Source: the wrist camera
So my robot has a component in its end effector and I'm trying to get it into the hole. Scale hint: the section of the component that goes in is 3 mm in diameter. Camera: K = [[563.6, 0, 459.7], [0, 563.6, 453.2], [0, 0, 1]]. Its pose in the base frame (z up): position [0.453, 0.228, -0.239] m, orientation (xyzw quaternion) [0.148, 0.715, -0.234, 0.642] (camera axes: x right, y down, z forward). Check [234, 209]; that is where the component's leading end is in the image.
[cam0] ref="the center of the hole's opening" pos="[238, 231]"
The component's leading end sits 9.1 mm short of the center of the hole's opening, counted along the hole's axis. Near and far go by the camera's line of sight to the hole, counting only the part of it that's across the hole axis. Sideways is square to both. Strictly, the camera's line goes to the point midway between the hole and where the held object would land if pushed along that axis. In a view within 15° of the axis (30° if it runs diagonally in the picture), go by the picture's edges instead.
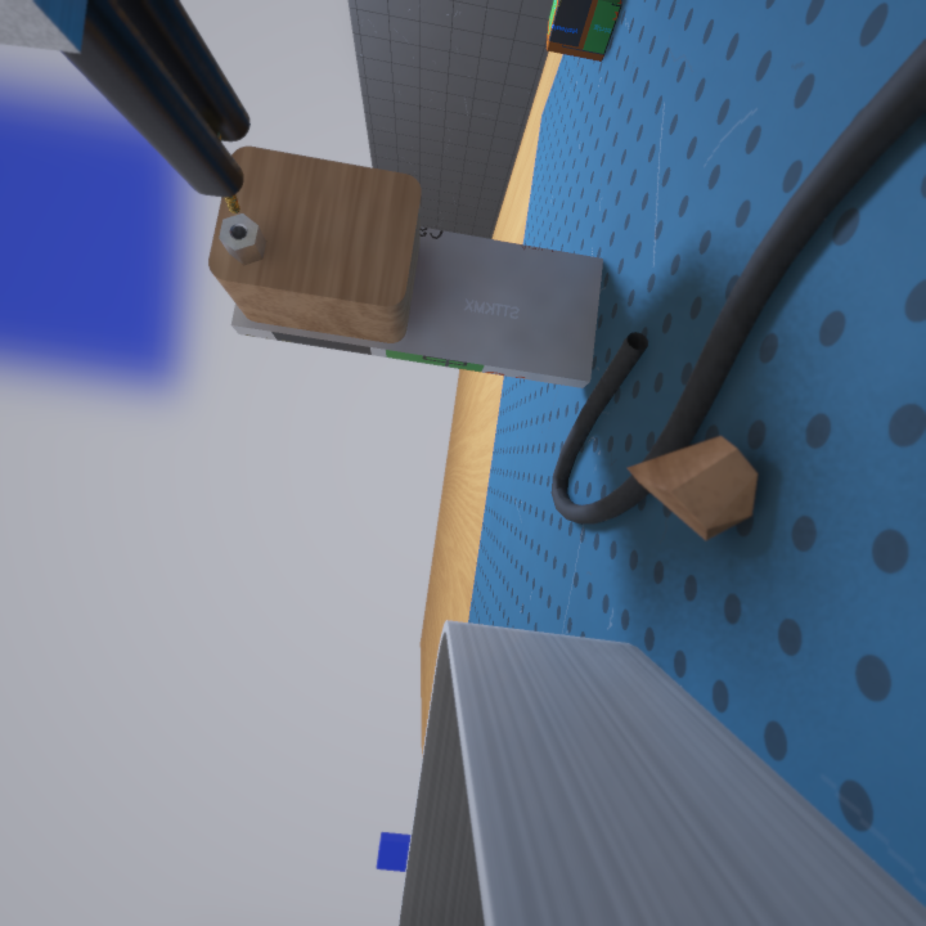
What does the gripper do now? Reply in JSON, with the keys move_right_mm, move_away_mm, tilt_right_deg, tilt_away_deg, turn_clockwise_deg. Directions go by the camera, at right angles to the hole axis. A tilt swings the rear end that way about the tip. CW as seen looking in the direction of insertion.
{"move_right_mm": -2.1, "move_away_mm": -0.5, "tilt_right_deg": -7, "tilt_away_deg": -2, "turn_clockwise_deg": 0}
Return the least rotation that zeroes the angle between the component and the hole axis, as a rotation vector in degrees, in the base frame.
[2, 4, -6]
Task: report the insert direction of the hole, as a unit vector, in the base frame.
[0.92, -0.40, 0.00]
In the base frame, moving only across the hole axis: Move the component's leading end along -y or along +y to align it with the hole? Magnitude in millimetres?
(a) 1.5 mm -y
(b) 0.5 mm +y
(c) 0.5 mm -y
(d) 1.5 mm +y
d
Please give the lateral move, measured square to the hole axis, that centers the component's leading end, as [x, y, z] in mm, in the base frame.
[0.7, 1.5, 1.3]
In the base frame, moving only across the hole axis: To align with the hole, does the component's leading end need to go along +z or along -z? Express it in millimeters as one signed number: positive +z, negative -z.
1.3
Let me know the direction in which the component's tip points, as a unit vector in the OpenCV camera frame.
[-0.17, 0.22, 0.96]
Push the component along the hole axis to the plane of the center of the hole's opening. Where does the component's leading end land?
[244, 227]
